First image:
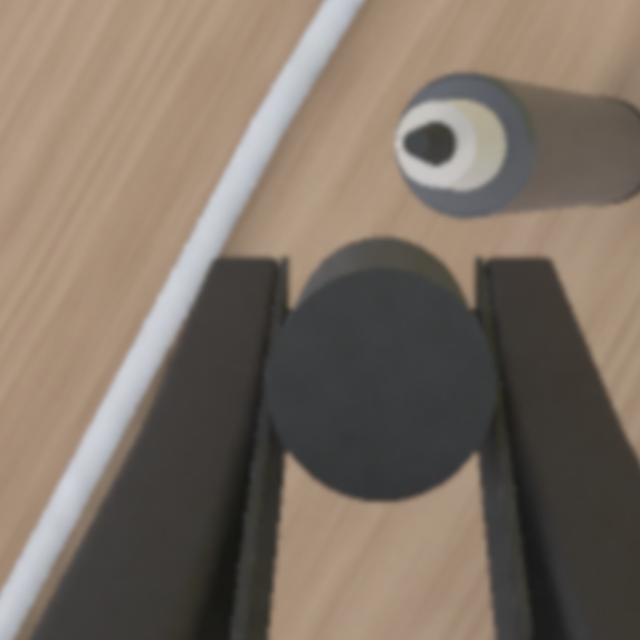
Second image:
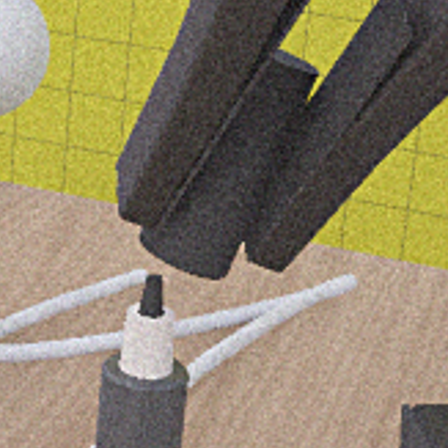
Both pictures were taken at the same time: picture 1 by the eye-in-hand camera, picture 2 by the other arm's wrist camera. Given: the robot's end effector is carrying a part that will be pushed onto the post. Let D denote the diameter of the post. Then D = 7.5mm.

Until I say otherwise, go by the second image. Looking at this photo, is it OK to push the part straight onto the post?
Not yet. Tilt the part's rear end 17.7° left and 3.9° to the near side, pivoting on its leading end. Shift the part 3.4 mm left and 12.6 mm to the far side. Then guide it straight on.
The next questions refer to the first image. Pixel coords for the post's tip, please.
(415, 142)
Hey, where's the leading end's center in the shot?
(381, 324)
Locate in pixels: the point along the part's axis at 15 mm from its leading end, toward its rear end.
(381, 351)
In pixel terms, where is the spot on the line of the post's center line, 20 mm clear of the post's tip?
(327, 139)
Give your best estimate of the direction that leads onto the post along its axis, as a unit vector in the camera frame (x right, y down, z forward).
[0.31, 0.15, 0.94]
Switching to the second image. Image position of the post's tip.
(154, 276)
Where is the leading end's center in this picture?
(181, 257)
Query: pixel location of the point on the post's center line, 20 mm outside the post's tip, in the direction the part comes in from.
(168, 139)
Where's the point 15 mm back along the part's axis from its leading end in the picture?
(228, 153)
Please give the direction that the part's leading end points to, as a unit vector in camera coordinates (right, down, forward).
[-0.38, 0.90, 0.20]
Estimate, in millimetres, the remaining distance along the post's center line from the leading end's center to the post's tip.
8.1 mm
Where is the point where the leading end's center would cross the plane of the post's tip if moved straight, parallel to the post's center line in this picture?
(176, 314)
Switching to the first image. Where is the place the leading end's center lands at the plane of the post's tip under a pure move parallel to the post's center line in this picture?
(414, 315)
